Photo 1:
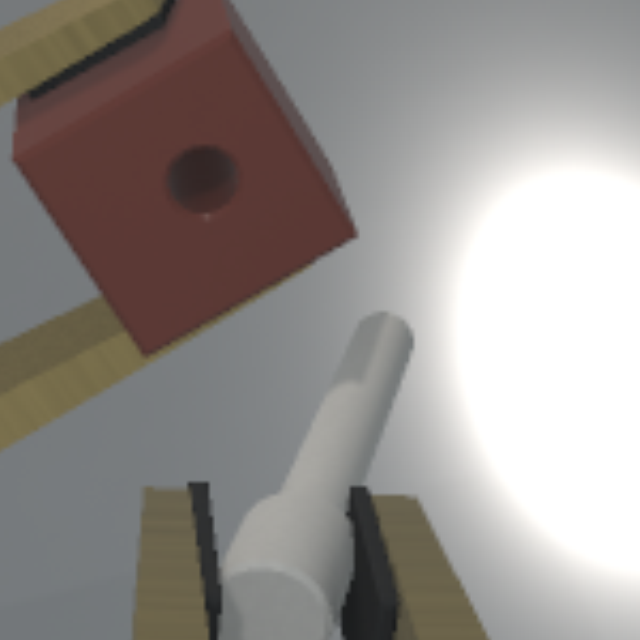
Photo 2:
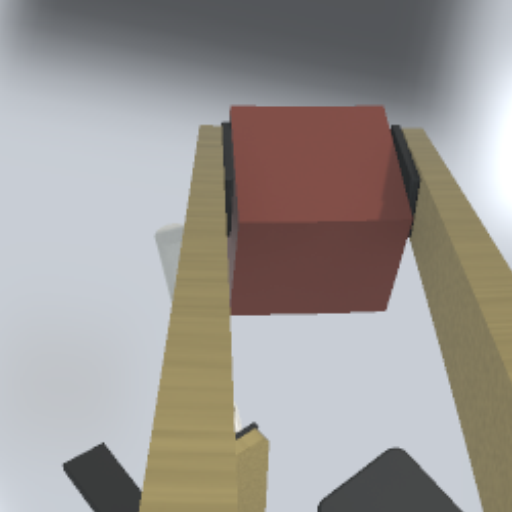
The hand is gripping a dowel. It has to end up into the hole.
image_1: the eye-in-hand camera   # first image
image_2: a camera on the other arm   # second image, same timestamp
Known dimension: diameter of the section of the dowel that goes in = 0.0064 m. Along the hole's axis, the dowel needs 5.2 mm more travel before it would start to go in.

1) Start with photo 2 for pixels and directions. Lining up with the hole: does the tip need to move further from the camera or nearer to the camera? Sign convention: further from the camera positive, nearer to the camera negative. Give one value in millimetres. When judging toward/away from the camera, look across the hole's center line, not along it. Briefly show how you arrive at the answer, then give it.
Photo 2: tip at (171, 233), hole at (303, 247)
Photo 1: tip at (383, 341), hole at (203, 182)
Let g be the gap along the axis, d the offset away from photo 2's camera, and s the offset to the right in photo 2
s ≈ -24.1 mm
In photo 2 it looks 1.8 mm out along the axis: 0.65 g - 0.75 d - 0.08 s = 1.8
In photo 1 it looks 15.3 mm across the axis (right is positive): 0.88 d - 0.47 s = 15.3
Solving: g = 5.0 mm, d = 4.5 mm
So: -4.5

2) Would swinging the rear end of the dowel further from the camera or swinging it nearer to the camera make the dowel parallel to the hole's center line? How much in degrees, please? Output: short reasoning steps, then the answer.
Tip at (171, 233)
10 mm back along its center line: (181, 274)
If it were straight, that would be at (170, 267)
The difference has a component of 7.0 px nearer to the camera
At about 4.0 px/mm, that's 7.0 / 4.0 = 1.8 mm
Its rear end leans asin(1.8 / 10) = 10° that way, so its tip points further from the camera
So: Further, 10 degrees

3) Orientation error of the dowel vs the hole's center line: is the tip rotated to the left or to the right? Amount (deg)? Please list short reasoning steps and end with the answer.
Tip at (171, 233)
10 mm back along its center line: (181, 274)
If it were straight, that would be at (170, 267)
The difference has a component of 11.8 px to the right
At about 5.19 px/mm, that's 11.8 / 5.19 = 2.3 mm
Its rear end leans asin(2.3 / 10) = 13° that way, so its tip points to the left
So: Left, 13 degrees
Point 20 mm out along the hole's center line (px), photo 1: (217, 252)
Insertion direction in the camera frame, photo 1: [0.03, -0.28, 0.96]
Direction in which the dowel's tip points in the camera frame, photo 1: [0.31, -0.21, 0.93]
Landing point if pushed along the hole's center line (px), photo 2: (172, 215)
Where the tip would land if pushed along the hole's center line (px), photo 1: (376, 321)

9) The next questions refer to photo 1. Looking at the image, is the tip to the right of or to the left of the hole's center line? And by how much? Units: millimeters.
Right, 13.4 mm

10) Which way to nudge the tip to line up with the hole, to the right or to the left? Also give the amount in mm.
Left, 13.4 mm
